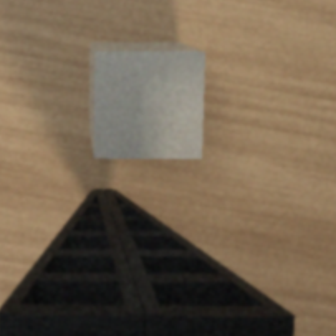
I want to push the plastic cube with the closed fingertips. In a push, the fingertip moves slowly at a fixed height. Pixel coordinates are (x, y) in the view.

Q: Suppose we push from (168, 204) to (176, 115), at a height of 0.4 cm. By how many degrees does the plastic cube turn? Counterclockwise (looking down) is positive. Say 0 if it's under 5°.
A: 20
